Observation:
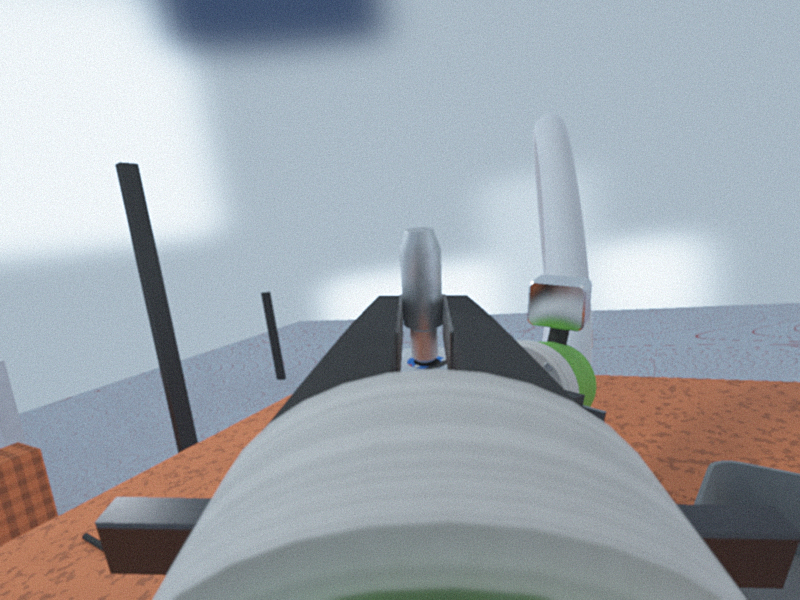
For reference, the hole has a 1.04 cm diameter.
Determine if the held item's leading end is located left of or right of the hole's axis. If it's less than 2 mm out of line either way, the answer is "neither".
neither
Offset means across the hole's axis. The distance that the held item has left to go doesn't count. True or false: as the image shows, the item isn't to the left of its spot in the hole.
False
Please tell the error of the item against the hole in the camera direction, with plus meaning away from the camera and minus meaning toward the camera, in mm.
-5.0 mm
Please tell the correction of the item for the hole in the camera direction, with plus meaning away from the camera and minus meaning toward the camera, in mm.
+5.0 mm
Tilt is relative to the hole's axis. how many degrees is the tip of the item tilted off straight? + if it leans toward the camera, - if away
-6°
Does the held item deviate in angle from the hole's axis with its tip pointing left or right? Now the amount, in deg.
1° right
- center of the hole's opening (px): [426, 361]
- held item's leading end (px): [424, 358]
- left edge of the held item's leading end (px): [415, 358]
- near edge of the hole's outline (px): [427, 366]
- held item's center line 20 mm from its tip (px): [422, 306]
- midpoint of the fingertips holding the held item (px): [422, 315]
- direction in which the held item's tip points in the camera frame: [0.06, 0.95, 0.31]
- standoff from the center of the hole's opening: 3.3 mm
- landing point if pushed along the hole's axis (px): [425, 366]
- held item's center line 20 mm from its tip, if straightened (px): [424, 305]
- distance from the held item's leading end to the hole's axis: 5.1 mm
